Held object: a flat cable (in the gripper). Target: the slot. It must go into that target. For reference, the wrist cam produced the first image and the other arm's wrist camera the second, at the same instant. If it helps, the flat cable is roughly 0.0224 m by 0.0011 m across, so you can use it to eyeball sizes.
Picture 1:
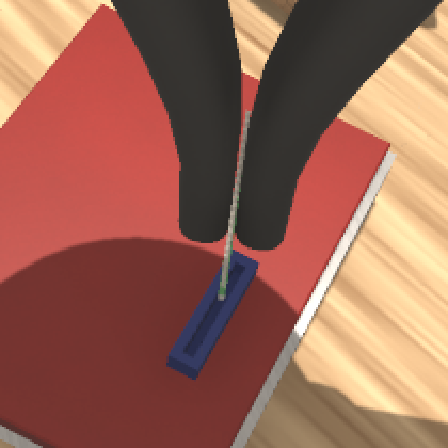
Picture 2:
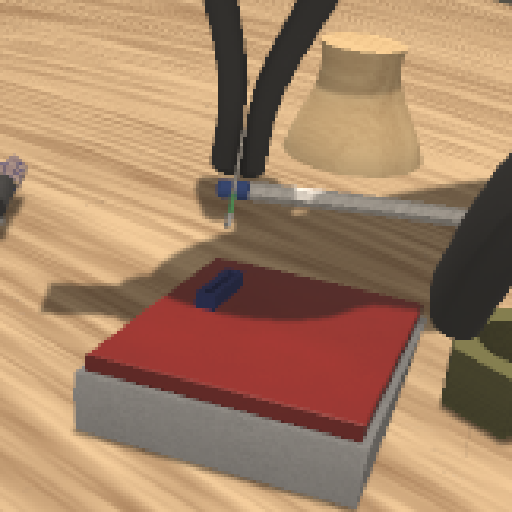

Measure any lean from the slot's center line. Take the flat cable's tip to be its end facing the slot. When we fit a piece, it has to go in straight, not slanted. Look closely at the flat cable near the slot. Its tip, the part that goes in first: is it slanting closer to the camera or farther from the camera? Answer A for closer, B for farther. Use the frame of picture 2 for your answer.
A

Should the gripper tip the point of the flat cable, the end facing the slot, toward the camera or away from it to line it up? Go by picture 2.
Away from it

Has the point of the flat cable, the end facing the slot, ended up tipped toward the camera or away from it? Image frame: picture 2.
Toward the camera

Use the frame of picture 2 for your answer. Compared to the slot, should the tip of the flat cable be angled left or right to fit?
Right.

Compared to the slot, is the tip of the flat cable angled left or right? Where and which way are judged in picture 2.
Left.

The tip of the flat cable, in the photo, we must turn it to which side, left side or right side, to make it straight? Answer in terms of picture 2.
right

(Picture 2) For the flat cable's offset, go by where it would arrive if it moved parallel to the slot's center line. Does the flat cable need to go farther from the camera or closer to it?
Farther from the camera, by 4 mm.
